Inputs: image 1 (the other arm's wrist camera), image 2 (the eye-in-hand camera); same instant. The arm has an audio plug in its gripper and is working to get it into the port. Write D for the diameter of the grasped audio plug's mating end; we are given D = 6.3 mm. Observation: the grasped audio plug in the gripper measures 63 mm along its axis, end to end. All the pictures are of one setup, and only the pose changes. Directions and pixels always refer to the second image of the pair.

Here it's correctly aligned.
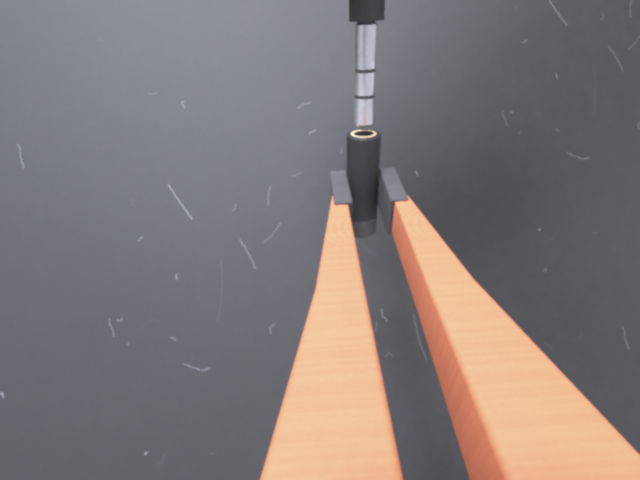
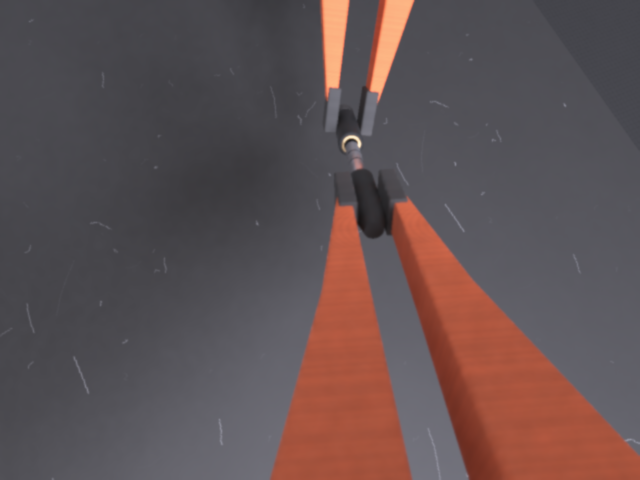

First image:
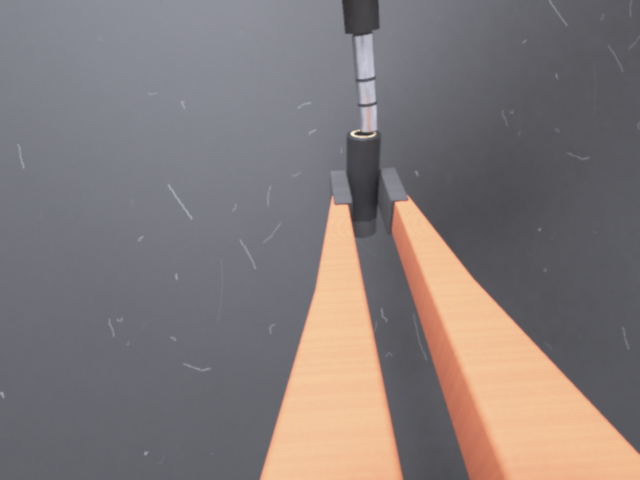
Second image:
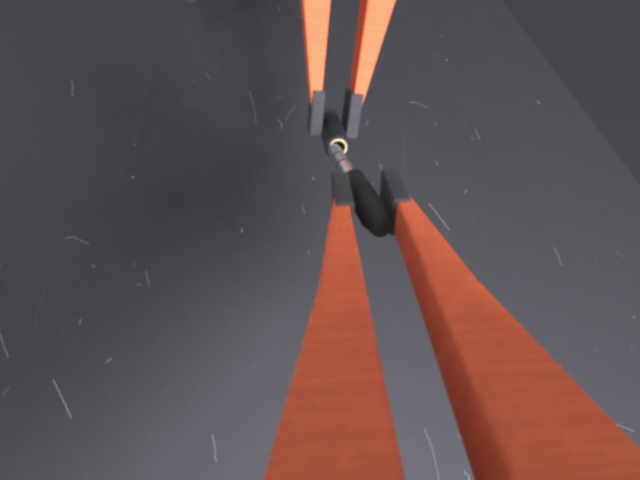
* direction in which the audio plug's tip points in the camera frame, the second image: [-0.22, -0.60, 0.77]

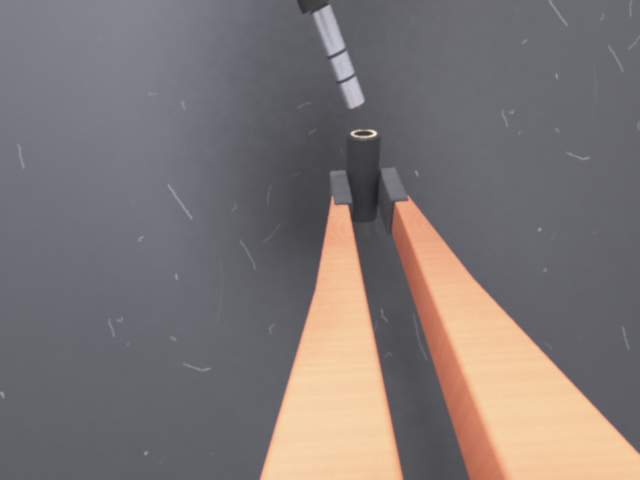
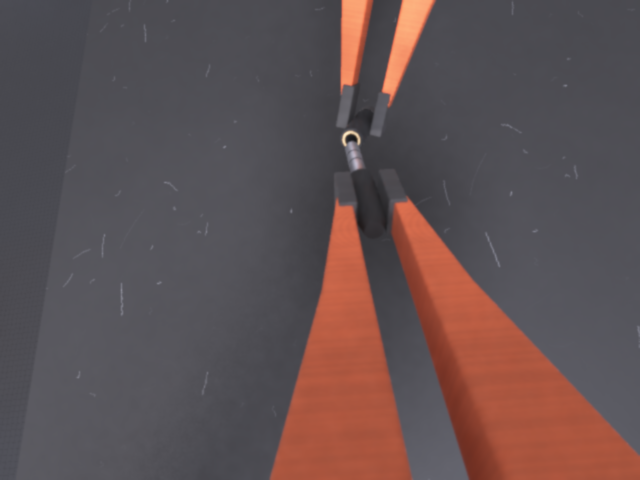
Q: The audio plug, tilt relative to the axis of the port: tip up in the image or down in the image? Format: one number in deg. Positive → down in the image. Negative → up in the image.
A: -3
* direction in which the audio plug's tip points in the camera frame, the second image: [-0.05, -0.63, 0.78]

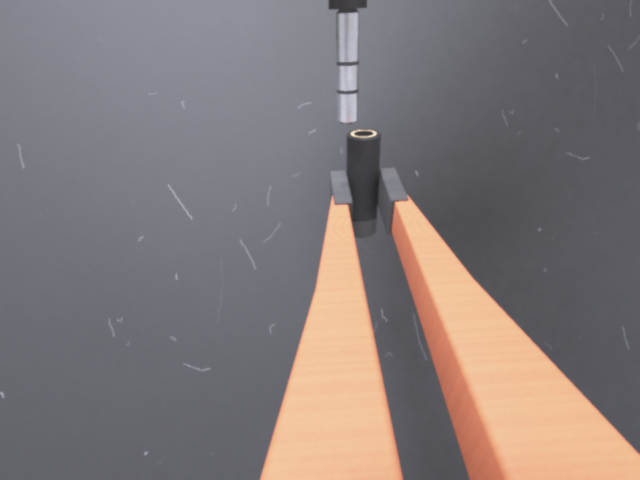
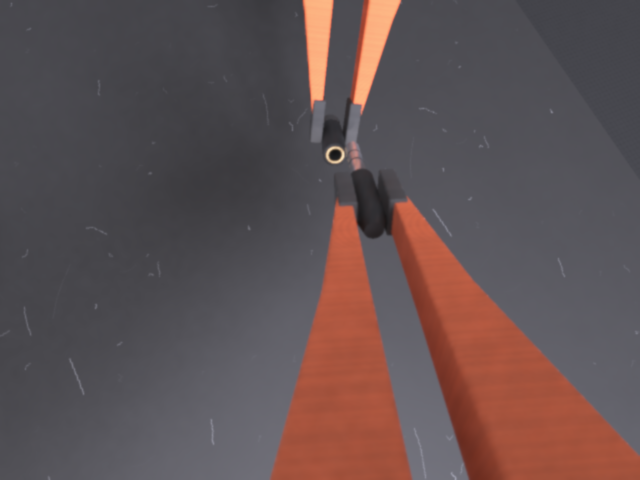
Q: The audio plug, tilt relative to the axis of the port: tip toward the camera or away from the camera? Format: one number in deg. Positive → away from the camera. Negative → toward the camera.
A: 0
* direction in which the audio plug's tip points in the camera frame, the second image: [-0.05, -0.63, 0.78]

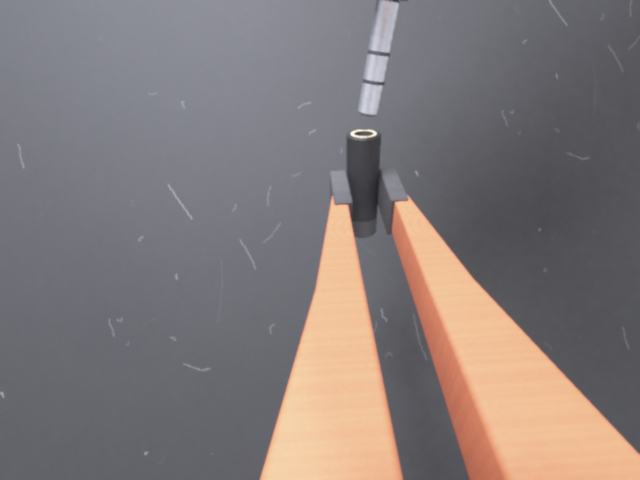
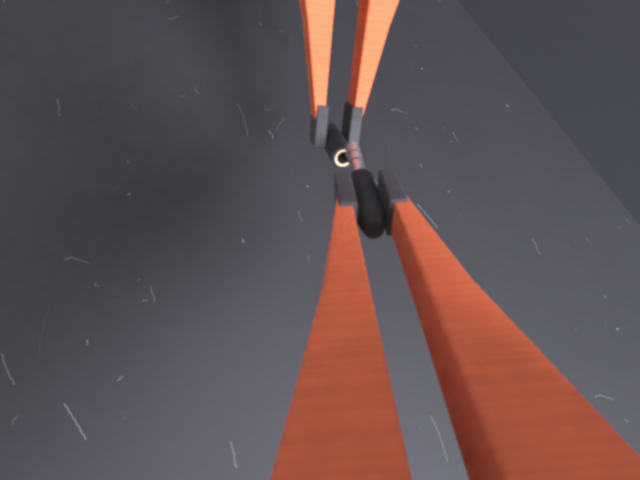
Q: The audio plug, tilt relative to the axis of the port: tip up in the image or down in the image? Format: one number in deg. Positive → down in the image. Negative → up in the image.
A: -1
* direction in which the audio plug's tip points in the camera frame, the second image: [-0.05, -0.63, 0.78]
